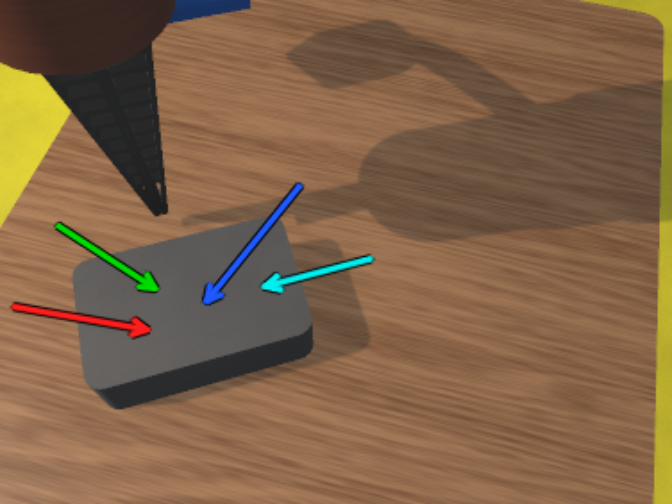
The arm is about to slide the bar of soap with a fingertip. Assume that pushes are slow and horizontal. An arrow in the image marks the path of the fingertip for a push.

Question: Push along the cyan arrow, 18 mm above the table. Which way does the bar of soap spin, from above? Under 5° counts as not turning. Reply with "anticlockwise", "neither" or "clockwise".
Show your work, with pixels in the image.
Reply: The push goes from (370, 258) to (265, 286).
In the image, it goes mostly left.
The center of mass is at (196, 309). Projected to the push's height, it's at (194, 304).
The push's line passes through the center of mass.
Pushing left, through the center of mass, slides it with almost no turn.
Answer: neither
